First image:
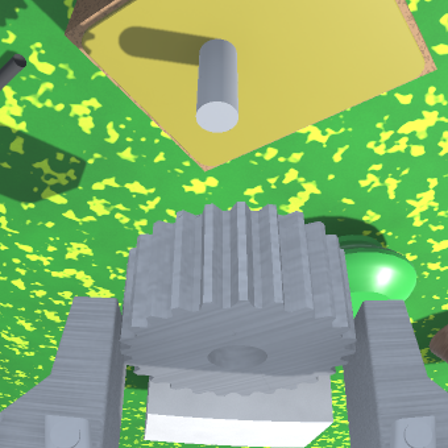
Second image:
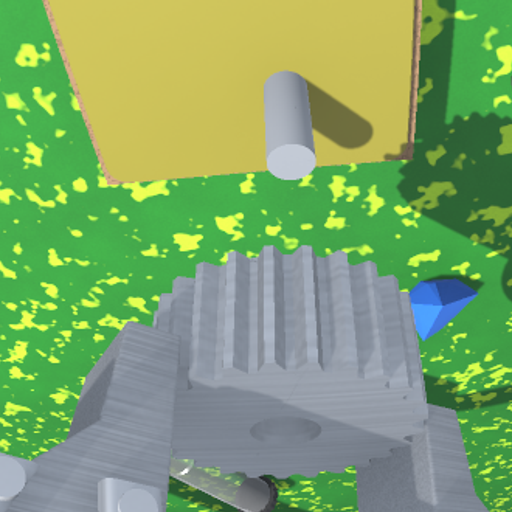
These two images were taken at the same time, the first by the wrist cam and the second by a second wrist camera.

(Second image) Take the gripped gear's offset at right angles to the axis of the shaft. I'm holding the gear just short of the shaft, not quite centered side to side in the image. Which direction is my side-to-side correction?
Rightward.

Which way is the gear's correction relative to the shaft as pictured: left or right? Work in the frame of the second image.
Right

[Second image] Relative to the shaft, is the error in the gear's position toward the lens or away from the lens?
Toward the lens
